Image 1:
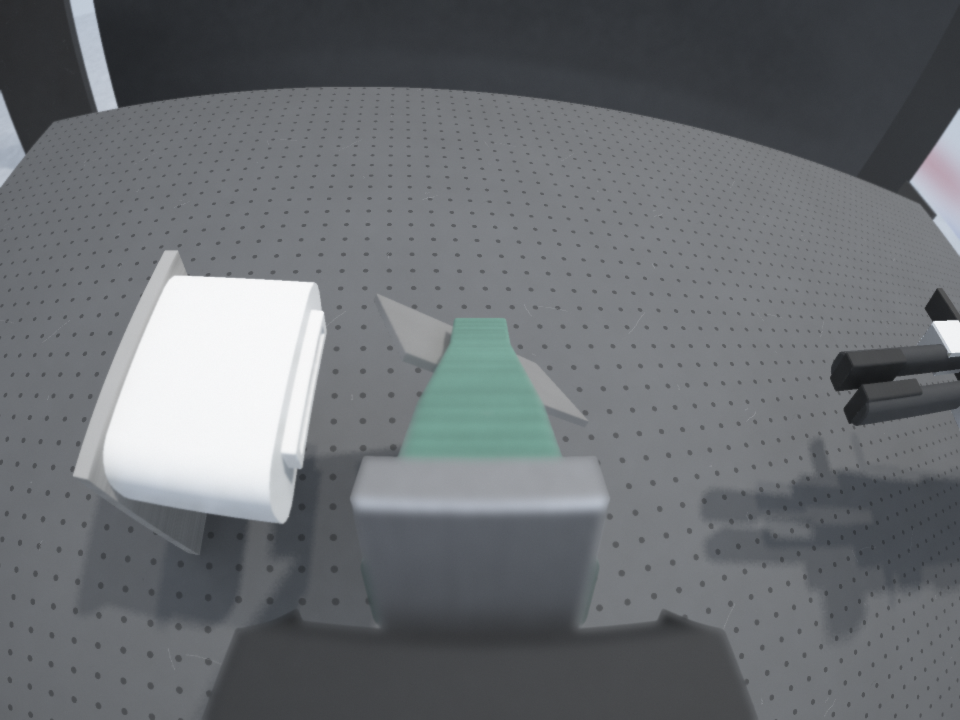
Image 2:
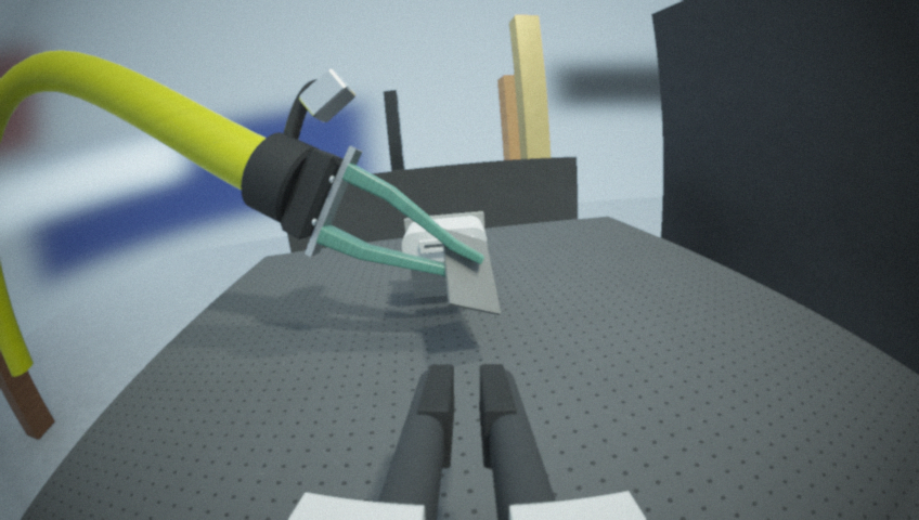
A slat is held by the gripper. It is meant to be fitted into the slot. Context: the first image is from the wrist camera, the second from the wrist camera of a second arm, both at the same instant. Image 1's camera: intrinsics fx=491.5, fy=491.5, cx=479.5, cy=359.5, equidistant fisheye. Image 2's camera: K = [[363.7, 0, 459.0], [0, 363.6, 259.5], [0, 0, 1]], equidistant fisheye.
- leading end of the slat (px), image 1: (387, 323)
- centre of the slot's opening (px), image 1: (312, 386)
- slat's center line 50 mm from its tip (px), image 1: (514, 374)
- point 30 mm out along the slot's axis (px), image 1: (411, 393)
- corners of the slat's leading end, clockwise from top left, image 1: (376, 293), (406, 352), (401, 360), (373, 300)
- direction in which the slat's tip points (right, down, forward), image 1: [-0.77, -0.32, -0.55]
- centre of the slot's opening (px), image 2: (447, 245)
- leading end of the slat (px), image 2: (464, 235)
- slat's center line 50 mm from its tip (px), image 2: (471, 283)
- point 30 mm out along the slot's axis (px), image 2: (446, 255)
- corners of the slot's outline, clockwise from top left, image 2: (423, 245), (470, 241), (470, 245), (423, 249)
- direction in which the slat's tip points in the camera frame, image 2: [-0.10, -0.74, 0.66]
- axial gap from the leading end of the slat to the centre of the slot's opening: 21 mm
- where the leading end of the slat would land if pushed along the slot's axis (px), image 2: (463, 229)
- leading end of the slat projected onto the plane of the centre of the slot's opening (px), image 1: (315, 317)
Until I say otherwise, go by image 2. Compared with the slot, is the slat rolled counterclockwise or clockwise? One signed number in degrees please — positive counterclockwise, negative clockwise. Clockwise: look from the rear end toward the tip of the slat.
-31
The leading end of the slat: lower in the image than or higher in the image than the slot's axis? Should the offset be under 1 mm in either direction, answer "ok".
higher
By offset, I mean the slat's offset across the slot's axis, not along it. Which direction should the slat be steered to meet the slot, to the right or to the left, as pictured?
It should be steered to the left.
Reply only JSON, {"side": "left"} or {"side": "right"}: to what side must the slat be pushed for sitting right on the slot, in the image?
{"side": "left"}
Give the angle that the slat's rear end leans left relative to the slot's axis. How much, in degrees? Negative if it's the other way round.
-5
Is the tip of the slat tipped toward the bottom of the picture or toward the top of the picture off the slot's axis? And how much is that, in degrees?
up, 30°
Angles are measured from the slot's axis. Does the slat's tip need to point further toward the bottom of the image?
Yes
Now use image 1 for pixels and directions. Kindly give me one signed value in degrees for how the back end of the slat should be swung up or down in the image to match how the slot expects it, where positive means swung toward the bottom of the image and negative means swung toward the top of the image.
-14°
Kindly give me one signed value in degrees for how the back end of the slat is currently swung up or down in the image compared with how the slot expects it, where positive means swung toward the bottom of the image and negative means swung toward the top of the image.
+14°
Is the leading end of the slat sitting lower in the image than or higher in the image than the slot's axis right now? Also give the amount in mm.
higher, 20 mm
